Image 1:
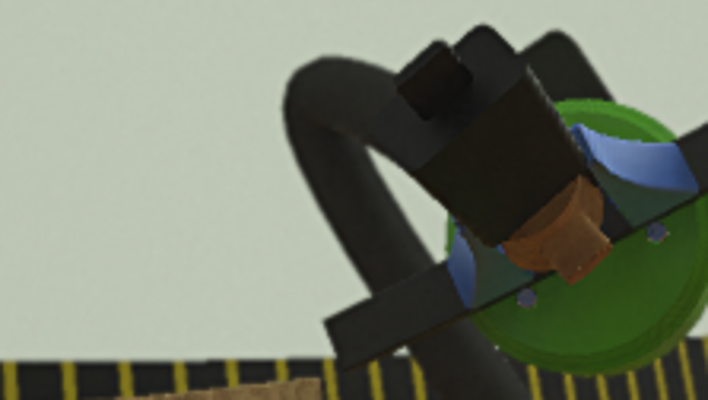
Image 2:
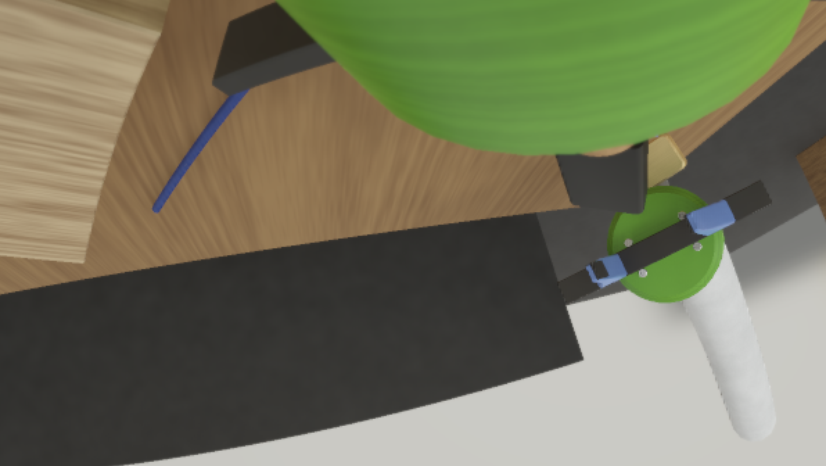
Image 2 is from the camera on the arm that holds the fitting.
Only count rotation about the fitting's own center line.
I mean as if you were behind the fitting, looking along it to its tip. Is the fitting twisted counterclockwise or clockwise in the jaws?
clockwise
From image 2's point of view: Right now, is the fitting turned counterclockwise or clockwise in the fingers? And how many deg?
clockwise, 15 degrees
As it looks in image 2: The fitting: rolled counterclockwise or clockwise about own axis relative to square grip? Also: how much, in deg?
clockwise, 15 degrees
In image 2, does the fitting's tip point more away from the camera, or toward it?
away
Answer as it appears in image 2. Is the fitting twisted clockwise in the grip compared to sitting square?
yes
